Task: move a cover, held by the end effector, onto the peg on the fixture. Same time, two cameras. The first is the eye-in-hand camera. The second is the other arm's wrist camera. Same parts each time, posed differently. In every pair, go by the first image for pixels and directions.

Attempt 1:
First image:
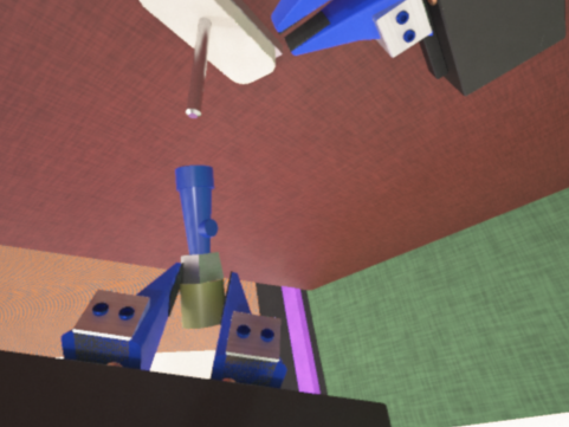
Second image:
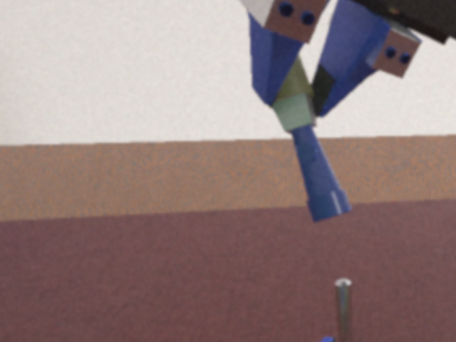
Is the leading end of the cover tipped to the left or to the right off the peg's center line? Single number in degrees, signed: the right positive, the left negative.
-10

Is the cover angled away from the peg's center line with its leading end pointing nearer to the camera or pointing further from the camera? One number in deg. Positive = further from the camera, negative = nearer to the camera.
-14

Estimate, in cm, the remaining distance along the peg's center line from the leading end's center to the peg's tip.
2.9 cm

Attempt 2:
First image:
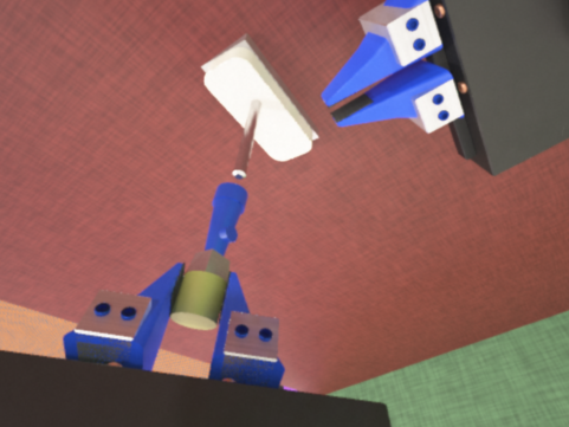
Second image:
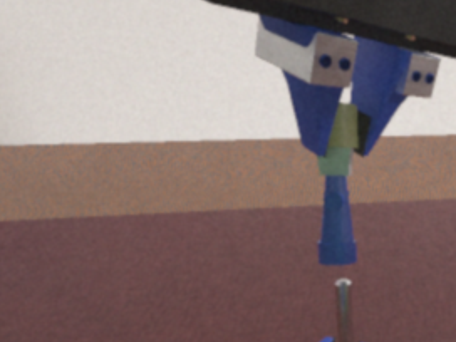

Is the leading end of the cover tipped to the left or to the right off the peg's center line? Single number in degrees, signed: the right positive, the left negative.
2

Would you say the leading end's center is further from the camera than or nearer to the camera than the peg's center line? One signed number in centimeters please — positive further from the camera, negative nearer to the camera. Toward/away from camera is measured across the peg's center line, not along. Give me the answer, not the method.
0.5

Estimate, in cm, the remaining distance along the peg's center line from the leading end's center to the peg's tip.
0.7 cm
